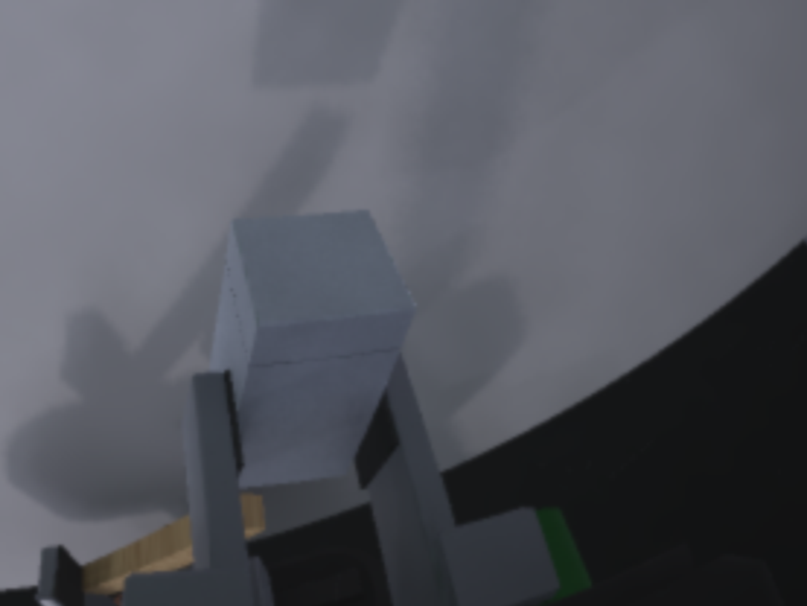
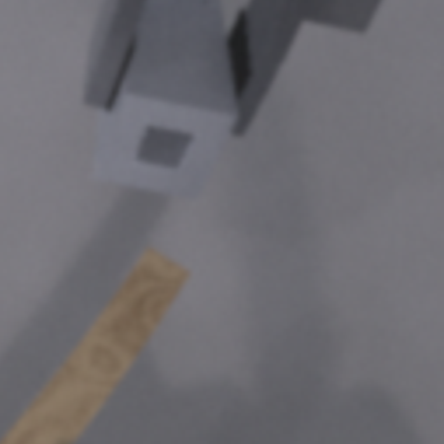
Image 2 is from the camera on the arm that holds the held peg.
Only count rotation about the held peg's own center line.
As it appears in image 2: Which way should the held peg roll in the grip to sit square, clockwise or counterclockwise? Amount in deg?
clockwise, 9.6°
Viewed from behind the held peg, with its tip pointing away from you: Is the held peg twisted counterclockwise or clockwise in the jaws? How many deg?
counterclockwise, 9.6°
